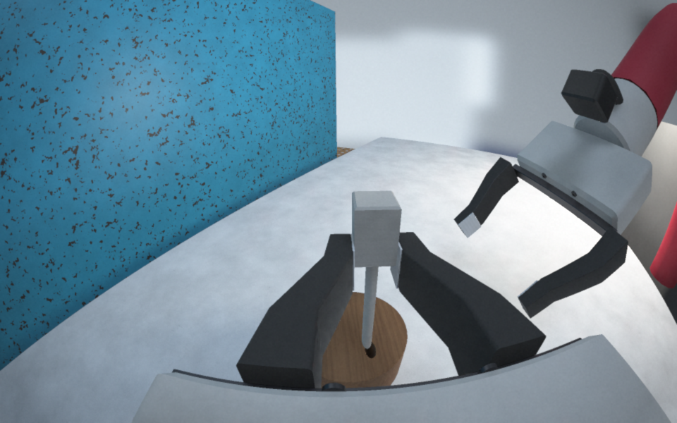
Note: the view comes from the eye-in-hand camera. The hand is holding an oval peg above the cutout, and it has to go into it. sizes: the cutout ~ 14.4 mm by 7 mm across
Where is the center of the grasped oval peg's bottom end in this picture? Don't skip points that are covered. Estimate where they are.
(366, 340)
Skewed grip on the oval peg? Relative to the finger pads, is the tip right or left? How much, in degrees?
0.2° right
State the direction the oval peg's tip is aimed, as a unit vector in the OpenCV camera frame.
[0.02, 0.90, 0.44]
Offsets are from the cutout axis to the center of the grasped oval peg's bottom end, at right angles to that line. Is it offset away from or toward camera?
Toward
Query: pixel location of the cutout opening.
(370, 349)
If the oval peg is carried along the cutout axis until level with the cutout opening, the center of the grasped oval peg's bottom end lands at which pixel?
(365, 350)
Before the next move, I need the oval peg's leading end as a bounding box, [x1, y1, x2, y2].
[362, 333, 369, 348]
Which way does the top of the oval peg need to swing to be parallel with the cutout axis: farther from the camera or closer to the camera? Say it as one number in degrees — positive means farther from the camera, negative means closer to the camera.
-0.4
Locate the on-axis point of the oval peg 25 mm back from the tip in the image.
(368, 315)
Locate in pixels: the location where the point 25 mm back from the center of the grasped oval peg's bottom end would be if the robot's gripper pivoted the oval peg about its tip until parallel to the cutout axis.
(369, 315)
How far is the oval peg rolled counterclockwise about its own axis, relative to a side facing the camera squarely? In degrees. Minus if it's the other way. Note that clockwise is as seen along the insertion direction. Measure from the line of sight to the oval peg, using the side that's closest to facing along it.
+8.4
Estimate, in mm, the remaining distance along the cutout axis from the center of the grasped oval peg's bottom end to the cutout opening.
11.6 mm
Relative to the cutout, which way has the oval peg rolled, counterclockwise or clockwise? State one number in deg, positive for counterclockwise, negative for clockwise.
-3.5
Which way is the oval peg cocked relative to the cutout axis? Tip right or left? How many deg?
0.6° right
